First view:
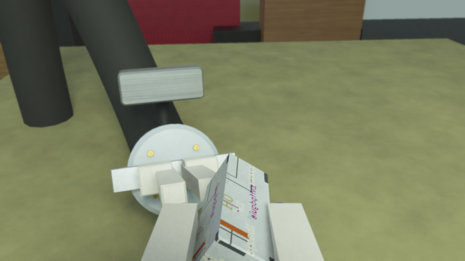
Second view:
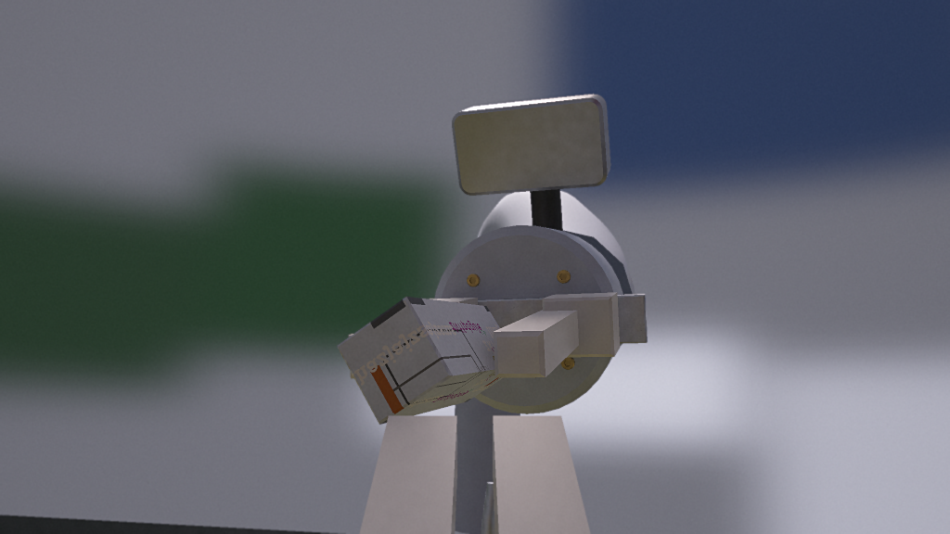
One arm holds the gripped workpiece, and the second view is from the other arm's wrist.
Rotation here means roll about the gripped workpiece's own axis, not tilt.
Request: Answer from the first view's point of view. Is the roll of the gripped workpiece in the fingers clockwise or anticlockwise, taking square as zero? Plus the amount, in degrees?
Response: clockwise, 31°
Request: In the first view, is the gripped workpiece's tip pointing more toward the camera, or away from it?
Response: away
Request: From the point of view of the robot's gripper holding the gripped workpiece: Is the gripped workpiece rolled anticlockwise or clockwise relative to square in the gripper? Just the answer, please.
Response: clockwise
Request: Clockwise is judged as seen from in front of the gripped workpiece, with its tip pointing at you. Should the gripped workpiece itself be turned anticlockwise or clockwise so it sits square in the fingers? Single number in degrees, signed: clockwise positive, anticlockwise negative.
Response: 31
